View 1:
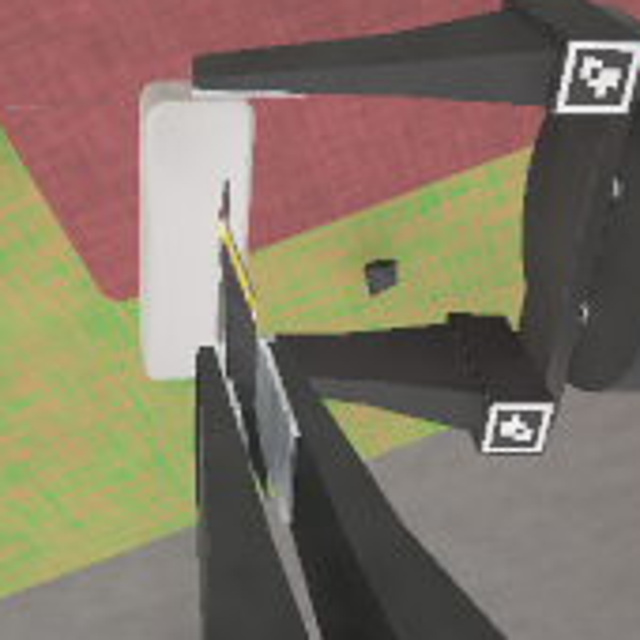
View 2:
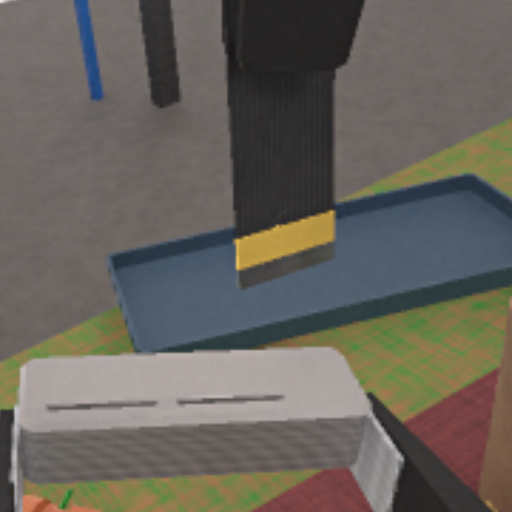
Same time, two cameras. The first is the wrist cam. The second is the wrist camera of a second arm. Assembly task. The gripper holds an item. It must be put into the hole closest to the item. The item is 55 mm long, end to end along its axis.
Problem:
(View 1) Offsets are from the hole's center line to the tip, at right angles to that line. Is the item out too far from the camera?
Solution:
No
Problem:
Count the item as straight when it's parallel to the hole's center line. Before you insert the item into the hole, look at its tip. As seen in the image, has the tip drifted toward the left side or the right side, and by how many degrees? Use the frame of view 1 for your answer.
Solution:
The right side, 10 degrees
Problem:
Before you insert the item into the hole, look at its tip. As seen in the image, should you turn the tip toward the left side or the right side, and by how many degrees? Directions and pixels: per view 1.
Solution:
The left side, 10 degrees
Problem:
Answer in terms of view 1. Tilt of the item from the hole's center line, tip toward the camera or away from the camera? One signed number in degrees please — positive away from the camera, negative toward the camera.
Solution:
-5
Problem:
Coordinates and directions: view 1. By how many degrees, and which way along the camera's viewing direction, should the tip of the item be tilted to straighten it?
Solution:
5° away from the camera
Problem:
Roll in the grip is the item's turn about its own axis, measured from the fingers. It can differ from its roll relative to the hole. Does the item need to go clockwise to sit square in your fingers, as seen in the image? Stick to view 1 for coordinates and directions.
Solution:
Yes
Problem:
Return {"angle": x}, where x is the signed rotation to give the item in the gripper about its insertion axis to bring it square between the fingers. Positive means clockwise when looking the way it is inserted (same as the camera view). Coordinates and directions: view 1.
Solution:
{"angle": 21}
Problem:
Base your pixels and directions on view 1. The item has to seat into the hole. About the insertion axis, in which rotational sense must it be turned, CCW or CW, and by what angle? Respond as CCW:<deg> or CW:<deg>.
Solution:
CW:20
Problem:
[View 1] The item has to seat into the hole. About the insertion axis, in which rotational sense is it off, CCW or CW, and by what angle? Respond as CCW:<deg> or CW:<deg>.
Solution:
CCW:20
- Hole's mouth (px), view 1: (225, 224)
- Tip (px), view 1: (236, 250)
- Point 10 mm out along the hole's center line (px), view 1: (232, 244)
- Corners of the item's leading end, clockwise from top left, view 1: (219, 209), (222, 208), (252, 289), (249, 290)
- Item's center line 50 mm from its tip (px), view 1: (247, 432)
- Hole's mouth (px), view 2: (231, 398)
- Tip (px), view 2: (286, 273)
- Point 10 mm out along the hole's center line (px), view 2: (236, 360)
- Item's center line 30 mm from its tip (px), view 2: (283, 113)
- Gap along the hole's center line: 28.0 mm
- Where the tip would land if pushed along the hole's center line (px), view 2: (267, 389)
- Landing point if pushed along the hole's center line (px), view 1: (215, 192)
